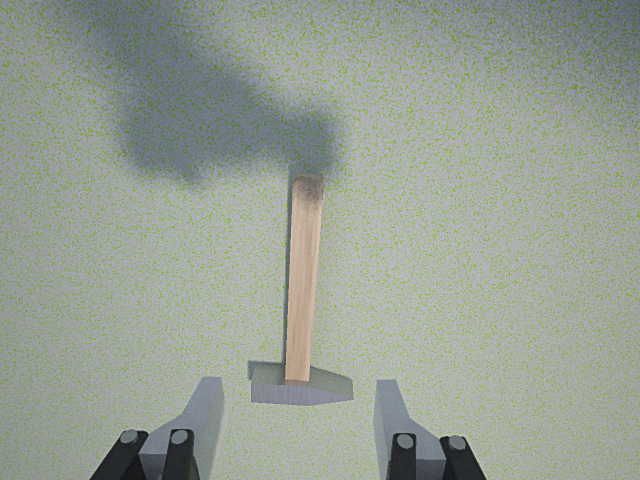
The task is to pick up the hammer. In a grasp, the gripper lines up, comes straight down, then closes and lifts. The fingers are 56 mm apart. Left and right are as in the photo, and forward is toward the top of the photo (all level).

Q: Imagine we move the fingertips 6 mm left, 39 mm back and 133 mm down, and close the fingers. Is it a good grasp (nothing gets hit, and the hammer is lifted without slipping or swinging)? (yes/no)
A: yes
